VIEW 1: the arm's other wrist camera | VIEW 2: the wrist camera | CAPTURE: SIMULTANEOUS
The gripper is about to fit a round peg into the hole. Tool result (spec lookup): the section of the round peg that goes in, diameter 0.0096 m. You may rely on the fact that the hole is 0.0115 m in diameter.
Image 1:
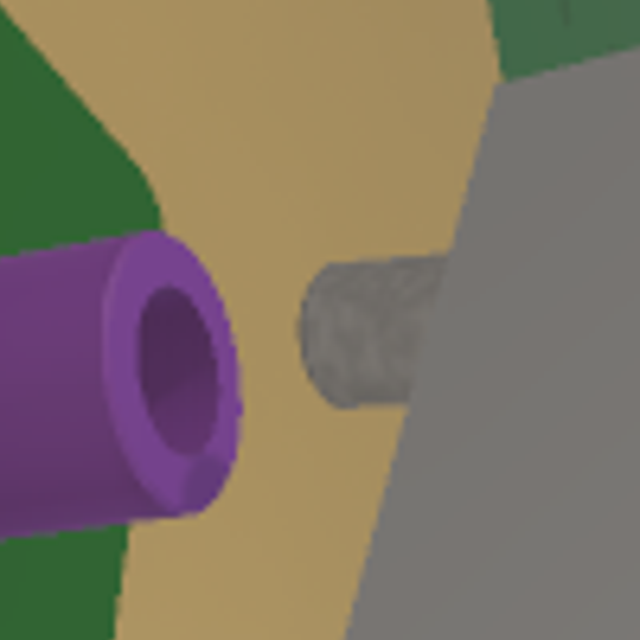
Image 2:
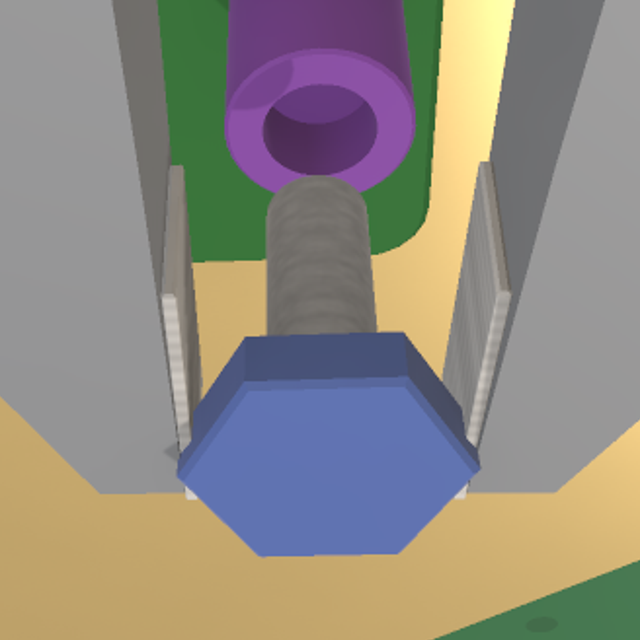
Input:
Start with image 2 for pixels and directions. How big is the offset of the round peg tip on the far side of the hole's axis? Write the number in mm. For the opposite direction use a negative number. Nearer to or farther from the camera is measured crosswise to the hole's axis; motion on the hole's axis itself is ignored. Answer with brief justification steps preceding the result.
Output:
Image 2: tip at (316, 210), hole at (319, 131)
Image 1: tip at (325, 336), hole at (179, 371)
Let g be the gap along the axis, d the offset away from image 2's camera, and s the offset to the right in image 2
s ≈ -0.6 mm
In image 2 it looks 7.5 mm out along the axis: 0.62 g + 0.78 d = 7.5
In image 1 it looks 9.7 mm out along the axis: 0.89 g + 0.24 d - 0.39 s = 9.7
Solving: g = 10.2 mm, d = 1.5 mm
Final answer: +1.5
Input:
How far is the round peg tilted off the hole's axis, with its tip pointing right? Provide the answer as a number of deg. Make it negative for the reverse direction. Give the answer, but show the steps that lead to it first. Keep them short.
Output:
Tip at (316, 210)
30 mm back along its center line: (326, 438)
If it were straight, that would be at (325, 461)
The difference has a component of 1.8 px right
At about 12.56 px/mm, that's 1.8 / 12.56 = 0.1 mm
Its back end leans asin(0.1 / 30) = 0° that way
Final answer: 0
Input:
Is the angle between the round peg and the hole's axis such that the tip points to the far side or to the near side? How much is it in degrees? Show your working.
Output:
If it were straight, the round peg would be seen about 42° from end-on
It's seen about 37° from end-on
Its back end leans 42 - 37 = 5° to the near side, so its tip points to the far side
Final answer: far side, 5°
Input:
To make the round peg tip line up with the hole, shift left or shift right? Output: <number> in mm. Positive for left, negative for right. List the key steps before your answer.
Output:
Tip at (316, 210), hole at (319, 131)
Gap along the axis ≈ 10.3 mm
Pushed straight in, it lands at (314, 142)
Its miss has a component of 5.9 px left
Scale that way ≈ 9.98 px/mm
Offset = 5.9 / 9.98 = 0.6 mm
Final answer: -0.6
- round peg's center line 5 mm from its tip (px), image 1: (395, 331)
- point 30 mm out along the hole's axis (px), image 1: (609, 304)
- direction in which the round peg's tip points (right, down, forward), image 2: [0.03, -0.70, 0.71]
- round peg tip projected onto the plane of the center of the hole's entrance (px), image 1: (185, 358)
